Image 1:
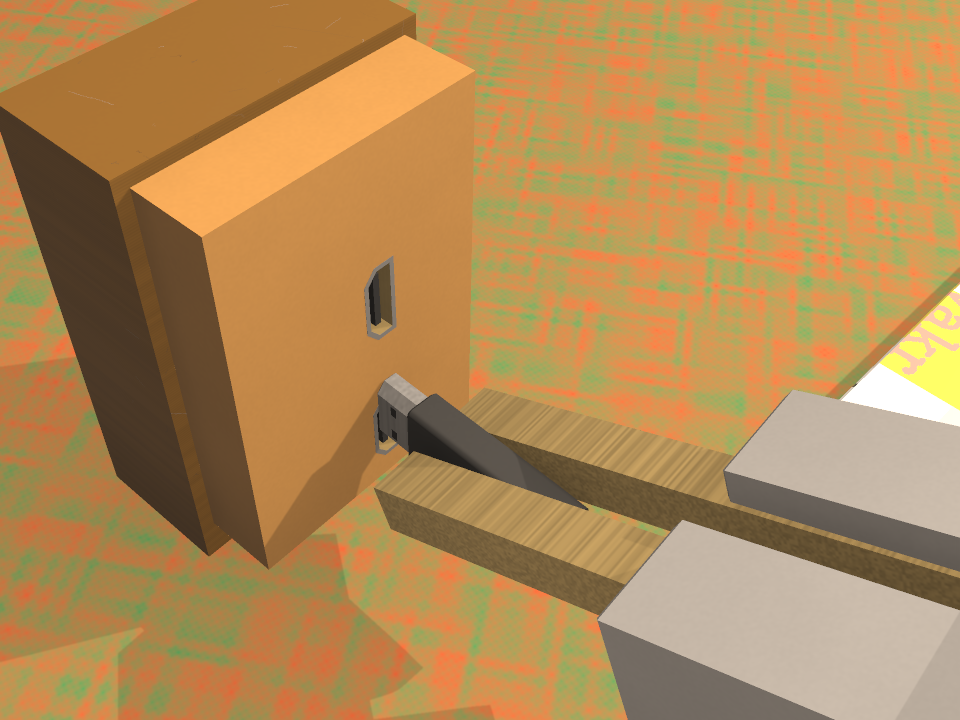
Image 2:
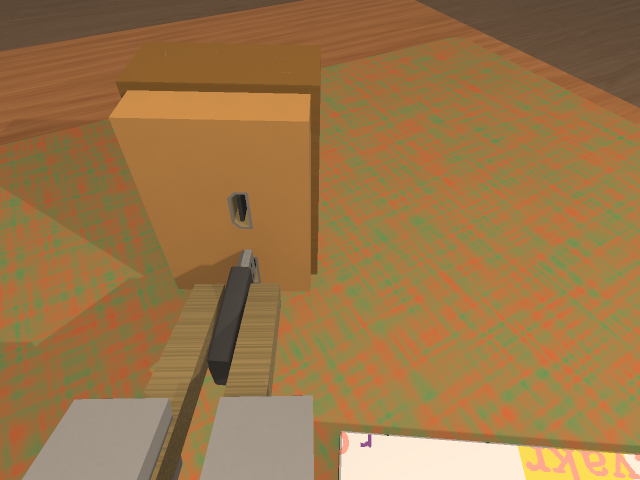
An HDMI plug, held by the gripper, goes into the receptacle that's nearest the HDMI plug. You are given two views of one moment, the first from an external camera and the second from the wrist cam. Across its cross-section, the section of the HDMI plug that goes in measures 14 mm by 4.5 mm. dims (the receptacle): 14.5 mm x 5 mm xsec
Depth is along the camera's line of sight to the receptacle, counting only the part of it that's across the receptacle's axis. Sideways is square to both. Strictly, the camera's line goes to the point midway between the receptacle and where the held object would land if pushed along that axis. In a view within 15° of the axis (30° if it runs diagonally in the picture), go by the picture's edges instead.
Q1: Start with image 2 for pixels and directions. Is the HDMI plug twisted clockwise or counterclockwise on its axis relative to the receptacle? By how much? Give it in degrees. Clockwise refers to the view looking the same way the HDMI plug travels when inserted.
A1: 0.0°

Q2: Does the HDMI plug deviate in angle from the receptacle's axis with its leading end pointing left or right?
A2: Right

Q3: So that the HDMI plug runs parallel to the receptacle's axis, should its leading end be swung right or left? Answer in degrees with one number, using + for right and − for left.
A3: -2.6

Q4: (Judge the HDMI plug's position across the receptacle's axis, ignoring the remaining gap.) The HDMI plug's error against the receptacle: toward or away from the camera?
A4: Toward

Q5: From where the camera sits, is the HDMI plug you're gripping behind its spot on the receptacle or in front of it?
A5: In front
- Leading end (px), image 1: x=386, y=404
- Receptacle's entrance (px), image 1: x=387, y=424
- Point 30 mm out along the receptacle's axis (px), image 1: x=511, y=512
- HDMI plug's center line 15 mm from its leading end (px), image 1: x=445, y=450
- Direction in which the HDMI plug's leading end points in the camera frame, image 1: [-0.72, -0.51, 0.47]
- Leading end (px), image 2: x=248, y=261
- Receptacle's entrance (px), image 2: x=250, y=270
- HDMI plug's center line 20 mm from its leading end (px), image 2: x=237, y=306
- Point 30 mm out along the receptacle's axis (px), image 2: x=238, y=340
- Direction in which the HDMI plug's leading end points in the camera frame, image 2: [0.06, -0.73, 0.68]
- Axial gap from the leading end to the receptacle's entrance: 0.3 mm
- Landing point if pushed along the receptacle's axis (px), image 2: x=248, y=260
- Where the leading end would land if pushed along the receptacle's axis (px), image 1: x=385, y=403

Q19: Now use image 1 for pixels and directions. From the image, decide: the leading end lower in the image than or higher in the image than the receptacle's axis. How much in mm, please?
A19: 2.8 mm higher

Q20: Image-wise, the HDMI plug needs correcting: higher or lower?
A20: Lower
